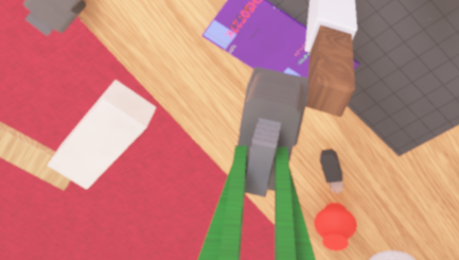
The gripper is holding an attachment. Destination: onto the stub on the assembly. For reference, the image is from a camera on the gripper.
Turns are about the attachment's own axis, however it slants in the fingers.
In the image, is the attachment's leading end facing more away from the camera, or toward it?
Away
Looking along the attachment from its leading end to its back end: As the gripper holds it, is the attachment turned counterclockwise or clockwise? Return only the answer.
Counterclockwise
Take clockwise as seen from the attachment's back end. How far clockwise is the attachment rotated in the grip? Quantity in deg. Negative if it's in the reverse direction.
7.9
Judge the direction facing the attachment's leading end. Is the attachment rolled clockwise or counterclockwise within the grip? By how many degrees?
Counterclockwise, 7.9 degrees
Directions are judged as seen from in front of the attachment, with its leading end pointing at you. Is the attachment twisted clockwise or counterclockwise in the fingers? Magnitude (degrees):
Counterclockwise, 7.9 degrees
